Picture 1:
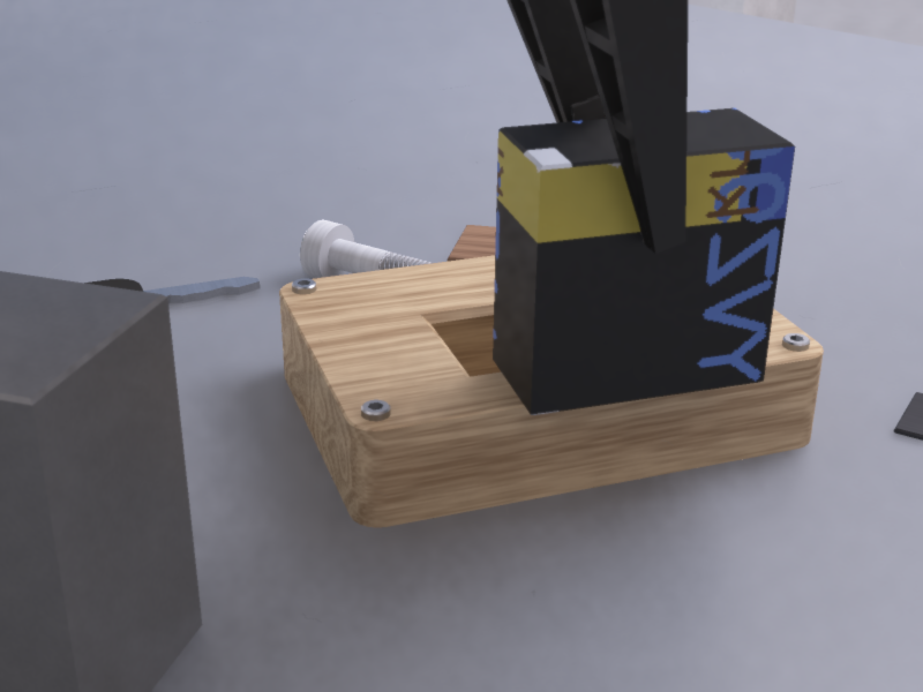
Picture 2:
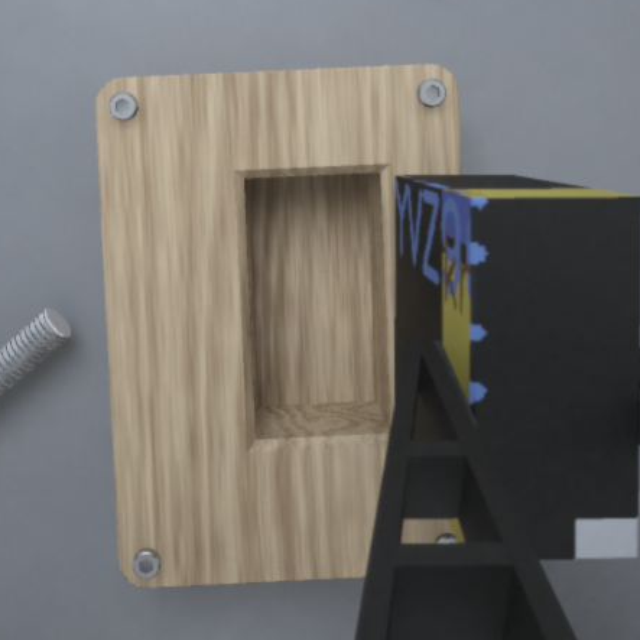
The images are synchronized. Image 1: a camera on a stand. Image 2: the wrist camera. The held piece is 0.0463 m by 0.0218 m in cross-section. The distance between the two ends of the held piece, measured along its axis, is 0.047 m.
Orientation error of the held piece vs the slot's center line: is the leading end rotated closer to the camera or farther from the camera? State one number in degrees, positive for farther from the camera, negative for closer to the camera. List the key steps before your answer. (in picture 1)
Leading end at [626, 372]
20 mm back along its center line: [633, 276]
If it were straight, that would be at [633, 275]
The difference has a component of 0.5 px closer to the camera
At about 2.18 px/mm, that's 0.5 / 2.18 = 0.2 mm
Its tail end leans asin(0.2 / 20) = 1° that way, so its leading end points farther from the camera
So: 1
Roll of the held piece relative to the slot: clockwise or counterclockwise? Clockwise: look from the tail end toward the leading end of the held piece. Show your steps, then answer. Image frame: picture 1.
Across its leading end, its midline runs from [513, 388] to [733, 357]
Matched to the slot, that would run from [515, 390] to [731, 355]
So it's rolled about 2° clockwise
So: Clockwise
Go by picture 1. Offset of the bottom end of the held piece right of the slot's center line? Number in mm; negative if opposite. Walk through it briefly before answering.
Leading end at [626, 372], slot at [567, 325]
Gap along the axis ≈ 1.4 mm
Pushed straight in, it lands at [625, 379]
Its miss has a component of 61.7 px right
Scale that way ≈ 5.07 px/mm
Offset = 61.7 / 5.07 = 12.2 mm
So: 12.2
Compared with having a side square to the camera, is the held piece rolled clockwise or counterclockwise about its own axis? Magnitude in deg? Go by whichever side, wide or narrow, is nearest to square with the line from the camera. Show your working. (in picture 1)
Across its leading end, its midline runs from [513, 388] to [733, 357]
Square to the camera, that would run from [508, 363] to [747, 382]
So it's rolled about 25° counterclockwise
So: Counterclockwise, 25°
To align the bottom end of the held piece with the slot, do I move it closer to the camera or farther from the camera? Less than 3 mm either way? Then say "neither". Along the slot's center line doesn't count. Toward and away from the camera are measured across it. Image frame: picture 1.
Farther
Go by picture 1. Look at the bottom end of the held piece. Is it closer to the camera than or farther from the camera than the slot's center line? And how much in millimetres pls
Closer, 22.0 mm
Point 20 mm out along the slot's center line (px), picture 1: [571, 235]
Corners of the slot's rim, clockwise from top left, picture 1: [430, 316], [649, 285], [707, 335], [472, 372]
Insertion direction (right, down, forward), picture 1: [-0.01, 0.89, 0.45]
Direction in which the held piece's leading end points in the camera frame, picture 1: [-0.01, 0.89, 0.46]
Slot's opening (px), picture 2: [318, 308]
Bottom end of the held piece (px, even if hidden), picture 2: [451, 297]
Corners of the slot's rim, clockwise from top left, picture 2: [243, 179], [382, 172], [392, 436], [255, 443]
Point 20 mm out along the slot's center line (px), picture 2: [329, 338]
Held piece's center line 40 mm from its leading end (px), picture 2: [535, 364]
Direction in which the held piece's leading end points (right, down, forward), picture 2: [-0.02, -0.03, 1.00]
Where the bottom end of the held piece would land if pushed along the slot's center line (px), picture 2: [449, 295]
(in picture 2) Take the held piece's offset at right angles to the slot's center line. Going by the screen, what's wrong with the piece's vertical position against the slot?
It's high
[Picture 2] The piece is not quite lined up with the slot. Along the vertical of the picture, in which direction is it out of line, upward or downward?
Upward
